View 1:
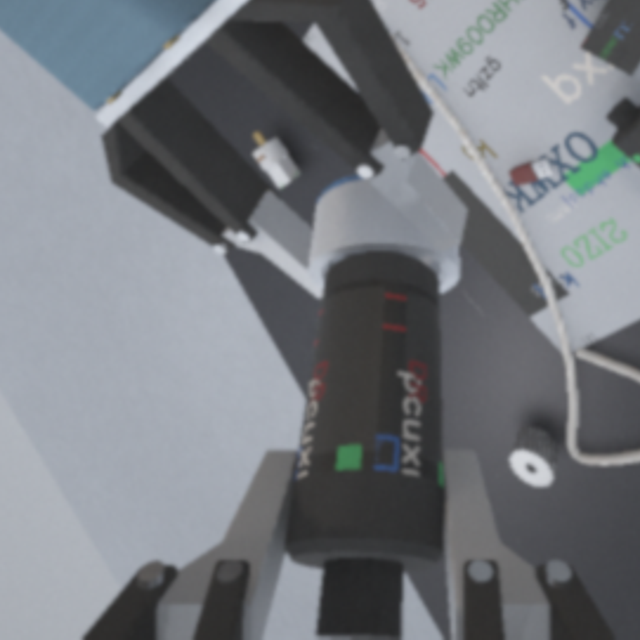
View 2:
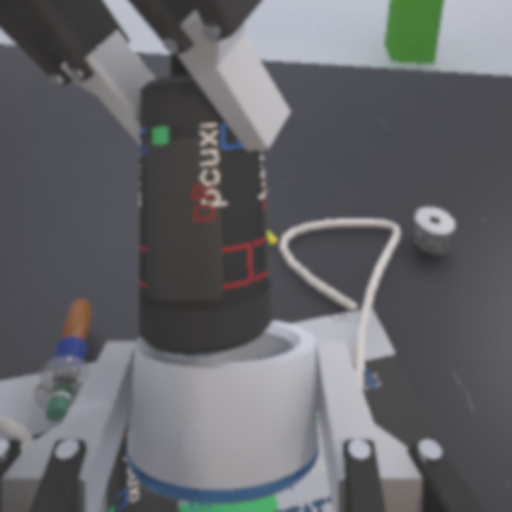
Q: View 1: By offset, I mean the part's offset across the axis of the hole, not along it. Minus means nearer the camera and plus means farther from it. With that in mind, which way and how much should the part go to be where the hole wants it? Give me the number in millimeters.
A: +7.7 mm

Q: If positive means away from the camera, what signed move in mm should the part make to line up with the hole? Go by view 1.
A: +7.7 mm

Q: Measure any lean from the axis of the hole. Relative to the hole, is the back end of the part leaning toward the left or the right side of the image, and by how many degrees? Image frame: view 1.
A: Toward the left side, 2 degrees

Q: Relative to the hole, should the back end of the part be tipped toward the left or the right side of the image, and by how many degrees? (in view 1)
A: Toward the right side, 2 degrees

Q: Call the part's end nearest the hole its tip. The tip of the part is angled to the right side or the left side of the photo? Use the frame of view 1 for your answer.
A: It is angled to the right side.

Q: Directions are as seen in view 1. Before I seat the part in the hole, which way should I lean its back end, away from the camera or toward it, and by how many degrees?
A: Away from the camera, by 6 degrees.

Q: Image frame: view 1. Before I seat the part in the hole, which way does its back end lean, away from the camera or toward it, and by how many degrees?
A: Toward the camera, by 6 degrees.
